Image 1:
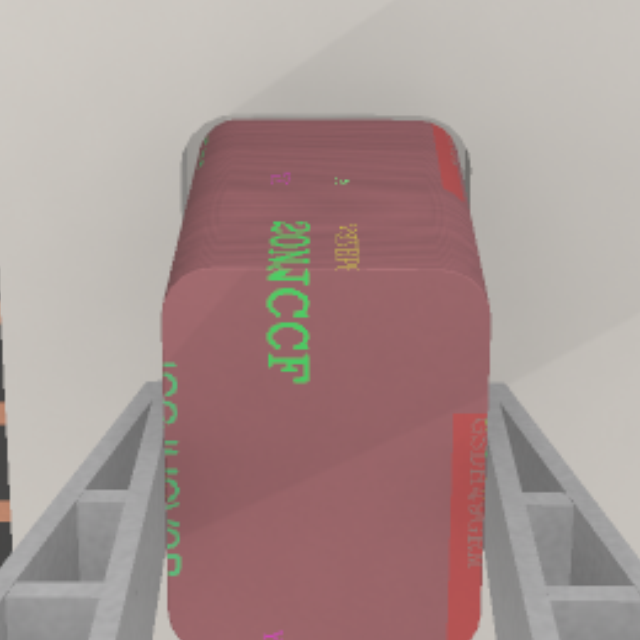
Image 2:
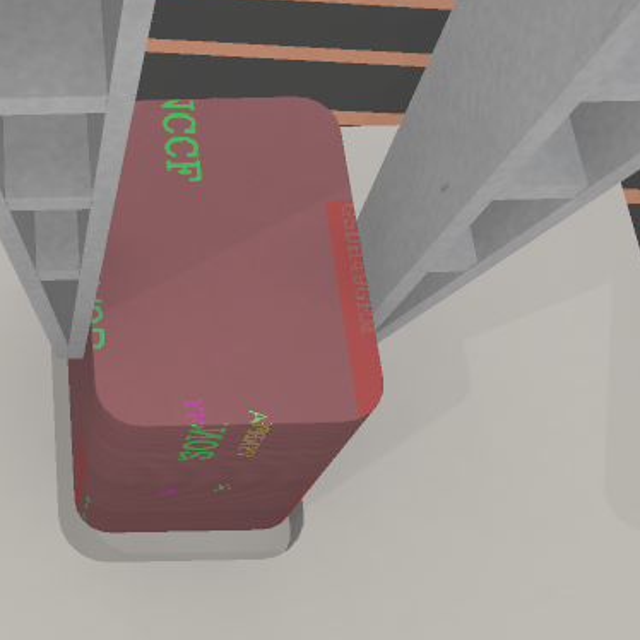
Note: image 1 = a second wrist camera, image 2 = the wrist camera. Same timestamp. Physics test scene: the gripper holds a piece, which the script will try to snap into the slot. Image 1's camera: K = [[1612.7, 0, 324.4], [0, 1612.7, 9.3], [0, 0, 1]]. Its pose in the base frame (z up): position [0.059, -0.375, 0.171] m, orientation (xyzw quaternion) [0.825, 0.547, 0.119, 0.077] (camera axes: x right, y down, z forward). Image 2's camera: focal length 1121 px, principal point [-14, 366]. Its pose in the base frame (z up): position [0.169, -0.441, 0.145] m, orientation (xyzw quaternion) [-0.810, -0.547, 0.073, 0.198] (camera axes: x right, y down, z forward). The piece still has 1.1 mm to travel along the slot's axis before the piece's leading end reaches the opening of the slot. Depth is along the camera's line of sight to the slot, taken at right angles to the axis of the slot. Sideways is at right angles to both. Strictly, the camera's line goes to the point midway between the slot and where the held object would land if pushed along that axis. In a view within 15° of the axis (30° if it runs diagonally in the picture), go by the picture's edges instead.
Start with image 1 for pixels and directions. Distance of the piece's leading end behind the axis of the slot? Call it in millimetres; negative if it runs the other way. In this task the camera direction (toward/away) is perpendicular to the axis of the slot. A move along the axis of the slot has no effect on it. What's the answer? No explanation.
-1.6

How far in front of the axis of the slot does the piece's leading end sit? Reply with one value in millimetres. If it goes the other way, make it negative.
1.6
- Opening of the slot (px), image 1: [325, 292]
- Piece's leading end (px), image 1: [327, 282]
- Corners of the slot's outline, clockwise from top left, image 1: [179, 113], [472, 115], [461, 460], [186, 458]
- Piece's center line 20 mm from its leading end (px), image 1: [326, 372]
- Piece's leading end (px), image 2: [173, 393]
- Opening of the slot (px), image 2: [171, 408]
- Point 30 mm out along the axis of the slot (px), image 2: [209, 303]
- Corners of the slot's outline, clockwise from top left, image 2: [48, 274], [271, 269], [310, 558], [60, 563]
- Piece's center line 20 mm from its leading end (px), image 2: [197, 326]
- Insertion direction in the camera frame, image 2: [0.02, 0.40, 0.92]
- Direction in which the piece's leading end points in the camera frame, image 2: [0.02, 0.40, 0.92]
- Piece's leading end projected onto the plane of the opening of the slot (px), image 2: [172, 396]
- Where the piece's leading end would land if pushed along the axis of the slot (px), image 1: [327, 277]

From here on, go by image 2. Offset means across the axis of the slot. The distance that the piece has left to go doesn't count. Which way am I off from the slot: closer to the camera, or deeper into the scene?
Deeper into the scene.
